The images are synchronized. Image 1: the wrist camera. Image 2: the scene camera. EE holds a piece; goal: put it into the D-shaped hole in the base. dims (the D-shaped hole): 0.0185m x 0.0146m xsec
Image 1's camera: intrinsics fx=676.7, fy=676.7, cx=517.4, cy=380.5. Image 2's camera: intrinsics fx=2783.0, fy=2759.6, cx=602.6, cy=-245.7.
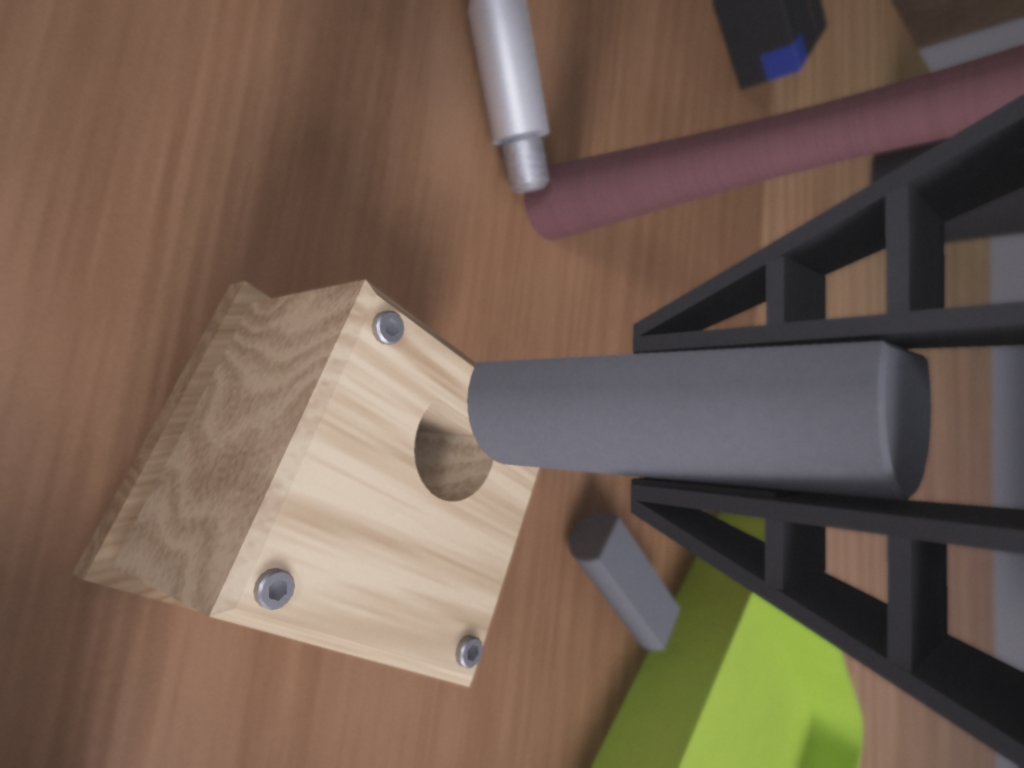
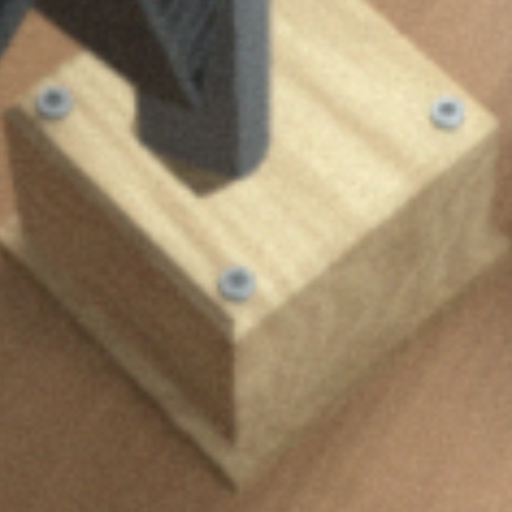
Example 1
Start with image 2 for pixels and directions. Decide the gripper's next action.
Twist the piece 25° clockwise, as seen from its tail end. Move the piece 2.1 mm to the left and 9.4 mm further from the camera. Then slide it straight in.
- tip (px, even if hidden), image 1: (510, 401)
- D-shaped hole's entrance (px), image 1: (457, 446)
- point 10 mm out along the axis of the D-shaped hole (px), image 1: (499, 449)
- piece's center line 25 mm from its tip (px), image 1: (663, 402)
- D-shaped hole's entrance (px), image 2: (189, 142)
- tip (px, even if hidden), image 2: (205, 135)
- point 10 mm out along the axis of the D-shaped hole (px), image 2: (187, 106)
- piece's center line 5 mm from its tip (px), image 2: (204, 116)
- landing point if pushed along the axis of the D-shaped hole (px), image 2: (208, 198)
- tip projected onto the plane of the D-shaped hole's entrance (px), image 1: (430, 401)

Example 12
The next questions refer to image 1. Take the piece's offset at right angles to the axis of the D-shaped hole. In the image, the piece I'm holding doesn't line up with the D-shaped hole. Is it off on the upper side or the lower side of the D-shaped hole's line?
upper

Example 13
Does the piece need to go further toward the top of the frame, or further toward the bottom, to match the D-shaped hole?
Further toward the bottom
